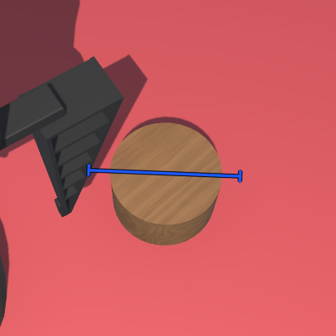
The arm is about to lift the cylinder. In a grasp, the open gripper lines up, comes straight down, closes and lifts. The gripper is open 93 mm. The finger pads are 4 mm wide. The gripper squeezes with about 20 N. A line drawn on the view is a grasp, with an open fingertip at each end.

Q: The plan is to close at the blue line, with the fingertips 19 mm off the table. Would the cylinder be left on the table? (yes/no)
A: no
